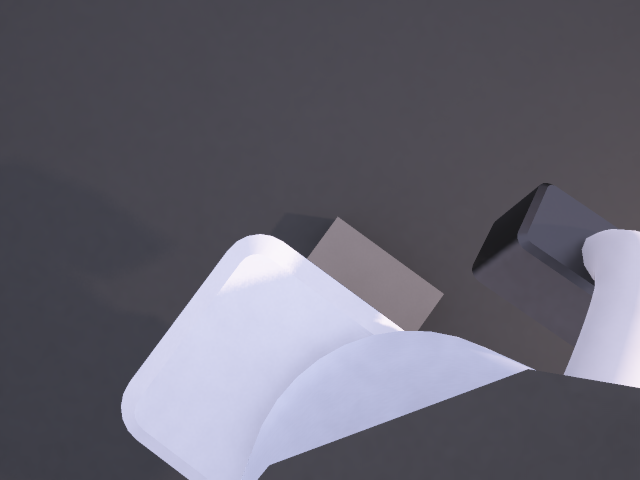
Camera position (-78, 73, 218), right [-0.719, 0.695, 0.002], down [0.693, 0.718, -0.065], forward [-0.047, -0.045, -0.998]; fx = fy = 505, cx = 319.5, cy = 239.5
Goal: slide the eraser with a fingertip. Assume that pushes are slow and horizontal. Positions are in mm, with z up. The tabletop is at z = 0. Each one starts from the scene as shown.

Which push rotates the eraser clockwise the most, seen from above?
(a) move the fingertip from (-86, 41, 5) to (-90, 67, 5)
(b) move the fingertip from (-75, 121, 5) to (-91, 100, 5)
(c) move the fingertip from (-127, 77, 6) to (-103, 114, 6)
(c)
